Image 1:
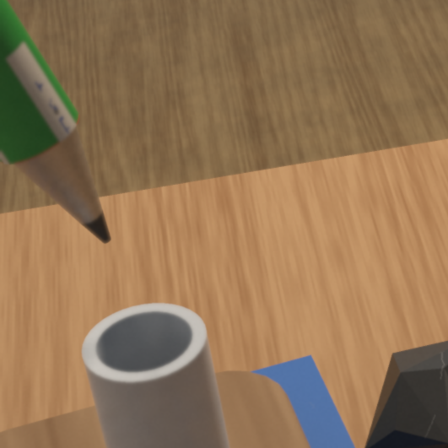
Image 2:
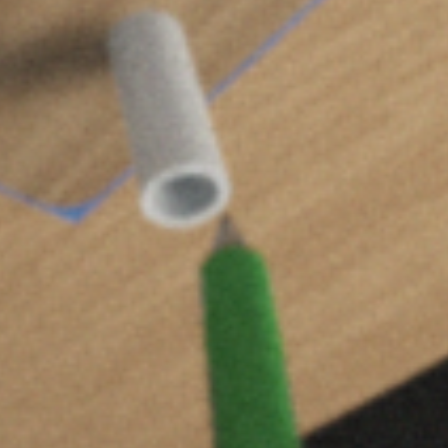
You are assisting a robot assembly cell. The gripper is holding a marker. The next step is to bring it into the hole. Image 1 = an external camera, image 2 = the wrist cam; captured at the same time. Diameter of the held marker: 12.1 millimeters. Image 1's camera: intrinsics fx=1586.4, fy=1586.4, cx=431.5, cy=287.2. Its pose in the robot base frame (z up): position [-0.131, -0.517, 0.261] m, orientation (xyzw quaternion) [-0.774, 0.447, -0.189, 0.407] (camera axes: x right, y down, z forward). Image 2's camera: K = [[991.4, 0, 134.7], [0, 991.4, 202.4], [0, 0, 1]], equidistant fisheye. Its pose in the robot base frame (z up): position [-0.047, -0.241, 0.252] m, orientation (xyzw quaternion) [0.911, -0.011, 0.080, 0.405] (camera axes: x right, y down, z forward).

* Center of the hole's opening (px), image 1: (144, 341)
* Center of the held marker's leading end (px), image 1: (107, 240)
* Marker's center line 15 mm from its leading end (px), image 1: (51, 155)
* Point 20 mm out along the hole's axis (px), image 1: (117, 223)
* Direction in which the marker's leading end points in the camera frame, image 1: [0.38, 0.74, 0.55]
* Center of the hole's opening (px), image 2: (185, 196)
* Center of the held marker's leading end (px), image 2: (225, 215)
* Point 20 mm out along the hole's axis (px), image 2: (206, 277)
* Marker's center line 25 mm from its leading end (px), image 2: (236, 298)
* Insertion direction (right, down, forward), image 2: [-0.16, -0.74, 0.66]
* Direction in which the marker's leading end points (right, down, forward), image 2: [0.00, -0.53, 0.85]
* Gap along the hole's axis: 12 mm
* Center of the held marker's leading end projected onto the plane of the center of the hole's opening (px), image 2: (211, 168)
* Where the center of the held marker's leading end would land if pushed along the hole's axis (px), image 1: (123, 309)

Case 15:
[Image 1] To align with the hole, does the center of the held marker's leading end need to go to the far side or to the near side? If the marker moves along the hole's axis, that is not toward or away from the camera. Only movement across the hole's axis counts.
Near side

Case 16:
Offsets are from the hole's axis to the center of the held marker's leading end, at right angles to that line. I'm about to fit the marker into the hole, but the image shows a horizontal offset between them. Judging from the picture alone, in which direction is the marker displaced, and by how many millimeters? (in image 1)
Left, 2 mm.

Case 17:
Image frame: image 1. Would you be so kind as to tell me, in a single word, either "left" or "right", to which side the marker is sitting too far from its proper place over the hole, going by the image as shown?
left

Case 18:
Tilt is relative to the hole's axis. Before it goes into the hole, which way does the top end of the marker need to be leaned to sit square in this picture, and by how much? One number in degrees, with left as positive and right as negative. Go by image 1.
-18°

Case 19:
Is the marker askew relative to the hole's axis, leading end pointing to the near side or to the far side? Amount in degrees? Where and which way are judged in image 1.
6 deg to the near side

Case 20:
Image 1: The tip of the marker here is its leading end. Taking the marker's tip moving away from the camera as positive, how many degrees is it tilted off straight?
-6°

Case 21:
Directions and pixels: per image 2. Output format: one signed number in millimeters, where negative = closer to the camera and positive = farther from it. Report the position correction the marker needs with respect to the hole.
6

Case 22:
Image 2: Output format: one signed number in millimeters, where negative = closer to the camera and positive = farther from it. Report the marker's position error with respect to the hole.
-6
